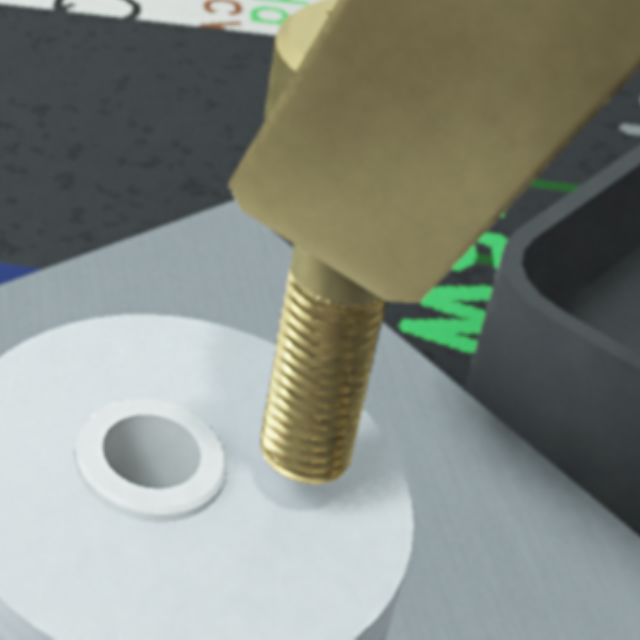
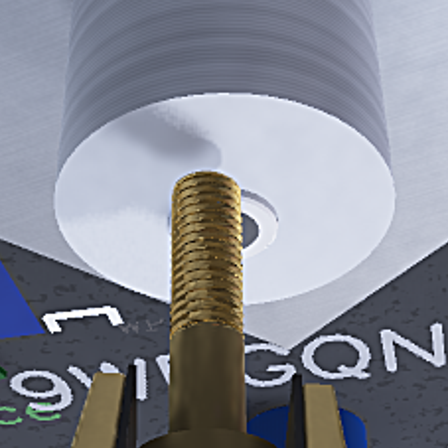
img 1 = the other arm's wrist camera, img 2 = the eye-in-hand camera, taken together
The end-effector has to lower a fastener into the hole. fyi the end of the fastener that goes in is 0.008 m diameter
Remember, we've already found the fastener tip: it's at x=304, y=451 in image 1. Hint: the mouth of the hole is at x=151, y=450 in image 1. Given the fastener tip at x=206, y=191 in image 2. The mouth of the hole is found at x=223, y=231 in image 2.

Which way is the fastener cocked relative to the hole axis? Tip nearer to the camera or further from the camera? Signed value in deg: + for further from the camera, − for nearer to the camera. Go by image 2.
0

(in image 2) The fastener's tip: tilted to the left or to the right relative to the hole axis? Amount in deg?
0 degrees

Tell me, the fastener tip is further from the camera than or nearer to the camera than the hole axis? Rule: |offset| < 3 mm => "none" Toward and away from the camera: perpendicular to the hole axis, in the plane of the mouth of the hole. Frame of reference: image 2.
Nearer

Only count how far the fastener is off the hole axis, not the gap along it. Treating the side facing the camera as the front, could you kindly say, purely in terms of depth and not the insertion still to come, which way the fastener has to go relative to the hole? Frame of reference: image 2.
Toward the back

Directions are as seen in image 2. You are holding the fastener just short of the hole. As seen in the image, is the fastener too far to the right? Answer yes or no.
No
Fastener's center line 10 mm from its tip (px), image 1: x=321, y=368
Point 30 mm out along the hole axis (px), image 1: x=181, y=187
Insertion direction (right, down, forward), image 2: [-0.02, -0.82, 0.58]
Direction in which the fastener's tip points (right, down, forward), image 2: [-0.02, -0.82, 0.58]
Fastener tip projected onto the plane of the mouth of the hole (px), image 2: x=206, y=164
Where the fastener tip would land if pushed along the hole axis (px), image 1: x=298, y=483
